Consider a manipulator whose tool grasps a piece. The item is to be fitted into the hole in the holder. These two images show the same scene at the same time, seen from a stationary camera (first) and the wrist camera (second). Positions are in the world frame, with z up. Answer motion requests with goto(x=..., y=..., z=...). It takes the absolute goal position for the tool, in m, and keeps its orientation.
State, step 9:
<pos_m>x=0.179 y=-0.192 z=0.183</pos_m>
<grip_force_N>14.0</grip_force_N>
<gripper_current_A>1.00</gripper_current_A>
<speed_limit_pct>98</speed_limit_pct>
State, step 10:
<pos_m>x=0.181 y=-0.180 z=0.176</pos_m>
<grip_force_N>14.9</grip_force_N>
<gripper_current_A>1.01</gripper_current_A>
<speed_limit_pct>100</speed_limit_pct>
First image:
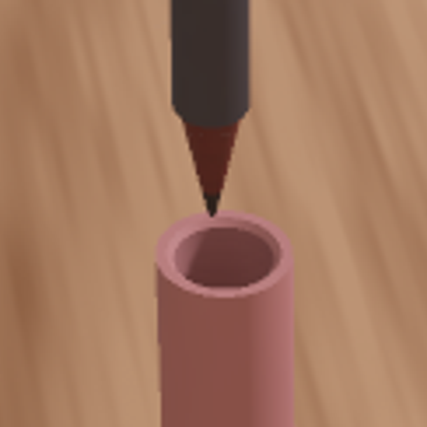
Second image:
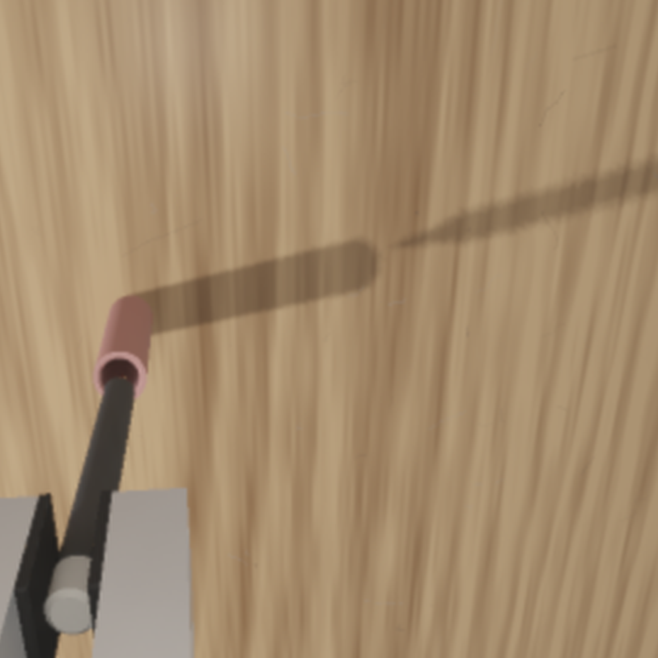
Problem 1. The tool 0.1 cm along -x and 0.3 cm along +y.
goto(x=0.180, y=-0.177, z=0.176)
